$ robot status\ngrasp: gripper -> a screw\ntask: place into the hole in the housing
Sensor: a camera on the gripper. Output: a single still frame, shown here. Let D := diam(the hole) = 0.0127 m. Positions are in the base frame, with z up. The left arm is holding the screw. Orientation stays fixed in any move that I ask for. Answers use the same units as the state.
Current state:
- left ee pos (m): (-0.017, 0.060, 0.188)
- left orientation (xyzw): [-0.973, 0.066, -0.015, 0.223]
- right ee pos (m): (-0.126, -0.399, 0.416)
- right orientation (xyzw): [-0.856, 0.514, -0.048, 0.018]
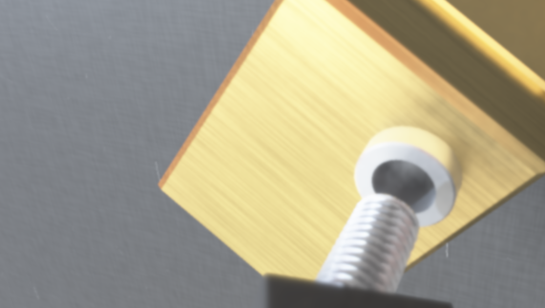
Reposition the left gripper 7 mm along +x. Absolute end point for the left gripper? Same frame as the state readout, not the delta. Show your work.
Now at (-0.017, 0.060, 0.188)
Move by (0.007, 0.000, 0.000)
x: -0.017 + 0.007 = -0.010
y: 0.060 + 0.000 = 0.060
z: 0.188 + 0.000 = 0.188
Final answer: (-0.010, 0.060, 0.188)
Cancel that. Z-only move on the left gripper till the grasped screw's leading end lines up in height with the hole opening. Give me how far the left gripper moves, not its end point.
(0.000, 0.000, -0.010)
